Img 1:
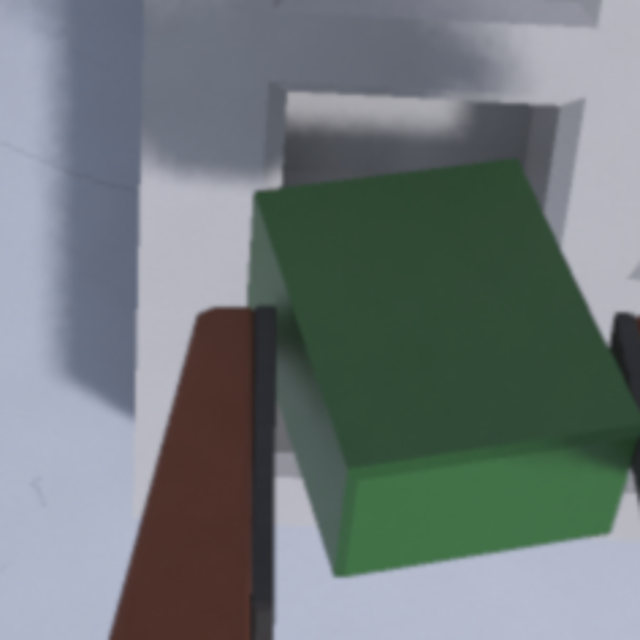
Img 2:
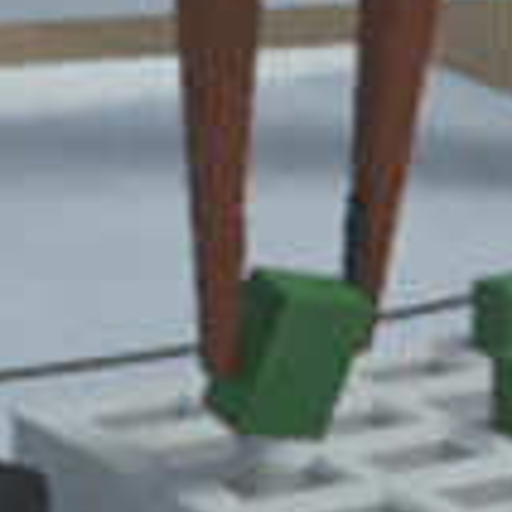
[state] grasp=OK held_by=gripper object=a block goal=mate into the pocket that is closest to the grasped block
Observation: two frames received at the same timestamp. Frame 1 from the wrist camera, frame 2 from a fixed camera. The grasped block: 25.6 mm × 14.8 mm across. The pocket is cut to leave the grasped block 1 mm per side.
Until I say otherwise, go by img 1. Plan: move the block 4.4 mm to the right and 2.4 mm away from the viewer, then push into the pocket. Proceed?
Not yet. Tilt the block's tail end 11.3° to the left and 16.5° toward the viewer, pivoting on its leading end. Then make that move, and guide it straight in.

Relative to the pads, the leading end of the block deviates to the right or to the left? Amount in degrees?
13.9° left
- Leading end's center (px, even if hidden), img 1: [377, 226]
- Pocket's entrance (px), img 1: [417, 181]
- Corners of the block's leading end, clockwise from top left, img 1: [258, 190], [506, 159], [487, 259], [252, 291]
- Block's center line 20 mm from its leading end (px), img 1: [437, 378]
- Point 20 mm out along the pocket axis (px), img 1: [431, 283]
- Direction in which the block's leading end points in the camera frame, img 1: [-0.22, -0.73, 0.65]
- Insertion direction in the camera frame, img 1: [0.01, -0.55, 0.83]
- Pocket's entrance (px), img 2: [280, 477]
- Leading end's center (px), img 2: [259, 424]
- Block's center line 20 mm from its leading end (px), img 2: [290, 345]
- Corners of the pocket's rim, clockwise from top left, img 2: [208, 476], [309, 457], [352, 477], [250, 497]
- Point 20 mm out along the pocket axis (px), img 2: [281, 390]
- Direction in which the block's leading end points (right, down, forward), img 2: [-0.33, 0.93, 0.19]
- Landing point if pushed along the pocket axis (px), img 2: [259, 478]
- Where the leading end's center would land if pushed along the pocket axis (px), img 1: [371, 166]
